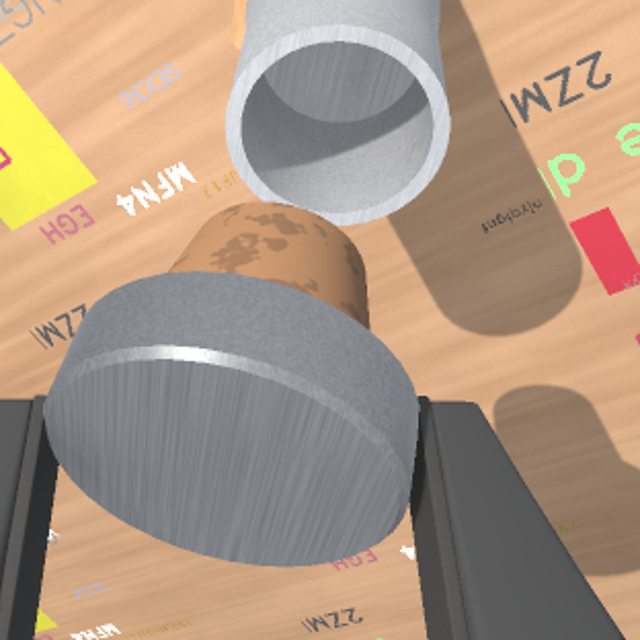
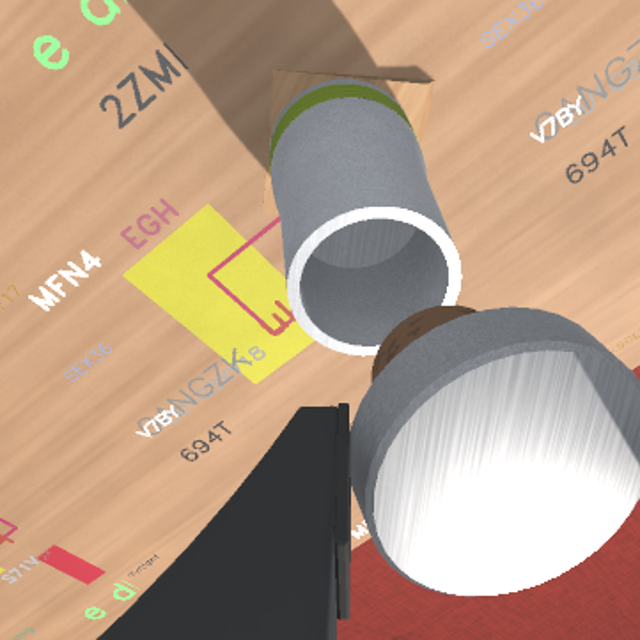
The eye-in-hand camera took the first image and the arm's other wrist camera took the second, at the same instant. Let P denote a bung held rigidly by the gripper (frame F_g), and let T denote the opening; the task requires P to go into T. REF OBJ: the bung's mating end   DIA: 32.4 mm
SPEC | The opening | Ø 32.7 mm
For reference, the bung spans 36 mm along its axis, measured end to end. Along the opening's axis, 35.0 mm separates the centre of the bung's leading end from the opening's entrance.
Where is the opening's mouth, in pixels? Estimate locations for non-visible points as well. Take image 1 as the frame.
[335, 132]

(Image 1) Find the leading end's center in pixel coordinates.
[278, 268]

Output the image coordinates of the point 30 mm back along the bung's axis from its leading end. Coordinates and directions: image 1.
[229, 437]

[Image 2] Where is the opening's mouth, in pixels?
[374, 286]

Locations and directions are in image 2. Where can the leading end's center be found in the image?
[439, 368]

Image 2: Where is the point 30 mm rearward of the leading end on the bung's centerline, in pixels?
[502, 461]

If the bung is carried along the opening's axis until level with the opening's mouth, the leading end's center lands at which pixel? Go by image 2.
[408, 269]

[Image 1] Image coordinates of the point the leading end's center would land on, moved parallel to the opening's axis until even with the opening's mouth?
[292, 148]

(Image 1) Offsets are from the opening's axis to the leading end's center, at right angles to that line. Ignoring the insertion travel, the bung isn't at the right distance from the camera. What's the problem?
It's too far from the camera.

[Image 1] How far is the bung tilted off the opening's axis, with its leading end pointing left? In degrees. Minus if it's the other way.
-7.1

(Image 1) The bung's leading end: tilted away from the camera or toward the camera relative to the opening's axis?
toward

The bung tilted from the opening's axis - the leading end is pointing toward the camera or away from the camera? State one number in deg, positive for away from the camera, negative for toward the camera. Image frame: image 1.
-9.3

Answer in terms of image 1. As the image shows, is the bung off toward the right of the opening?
No

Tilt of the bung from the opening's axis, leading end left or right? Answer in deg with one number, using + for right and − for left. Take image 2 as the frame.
-9.2

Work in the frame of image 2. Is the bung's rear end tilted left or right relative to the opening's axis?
right
